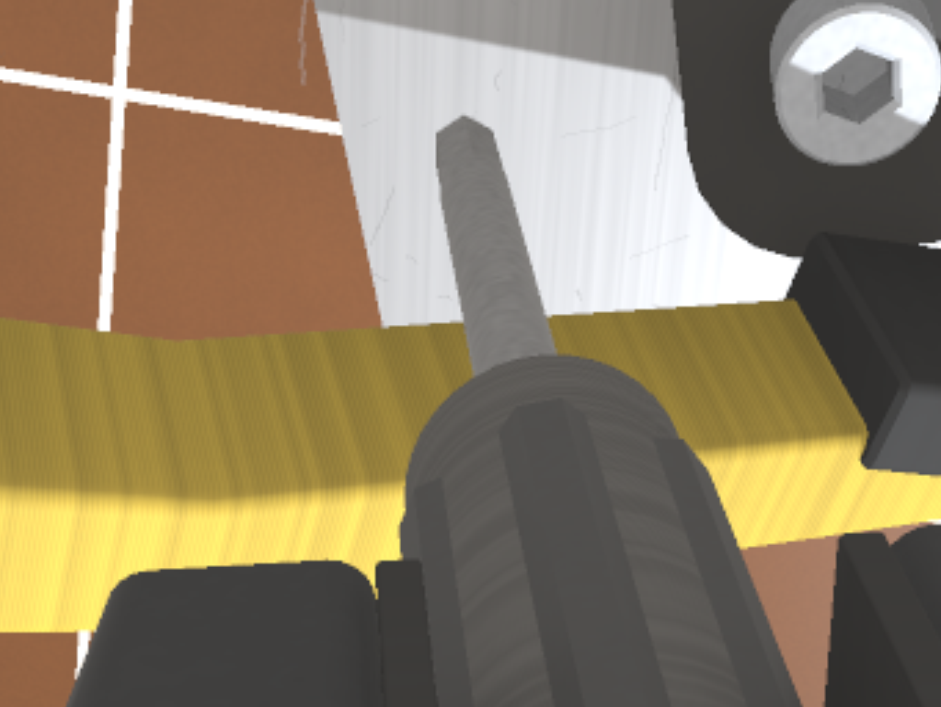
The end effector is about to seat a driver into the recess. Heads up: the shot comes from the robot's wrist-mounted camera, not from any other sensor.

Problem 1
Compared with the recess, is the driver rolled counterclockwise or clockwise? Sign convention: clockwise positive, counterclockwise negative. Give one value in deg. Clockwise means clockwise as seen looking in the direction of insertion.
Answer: 9

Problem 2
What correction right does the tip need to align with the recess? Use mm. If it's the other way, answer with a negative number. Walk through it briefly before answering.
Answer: Tip at [463, 147], recess at [858, 89]
Gap along the axis ≈ 5.8 mm
Pushed straight in, it lands at [467, 110]
Its miss has a component of 392.4 px left
Scale that way ≈ 15.21 px/mm
Offset = 392.4 / 15.21 = 25.8 mm
So: 25.8

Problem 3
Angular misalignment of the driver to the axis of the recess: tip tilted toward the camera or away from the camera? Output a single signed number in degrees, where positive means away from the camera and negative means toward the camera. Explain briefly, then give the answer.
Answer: Tip at [463, 147]
50 mm back along its center line: [530, 431]
If it were straight, that would be at [422, 582]
The difference has a component of 130.6 px toward the camera
At about 17.8 px/mm, that's 130.6 / 17.8 = 7.3 mm
Its tail end leans asin(7.3 / 50) = 8° that way, so its tip points away from the camera
So: 8

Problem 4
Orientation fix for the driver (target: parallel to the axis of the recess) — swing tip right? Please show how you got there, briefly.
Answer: Tip at [463, 147]
50 mm back along its center line: [530, 431]
If it were straight, that would be at [422, 582]
The difference has a component of 124.1 px right
At about 20.6 px/mm, that's 124.1 / 20.6 = 6.0 mm
Its tail end leans asin(6.0 / 50) = 7° that way, so its tip points left
So: yes
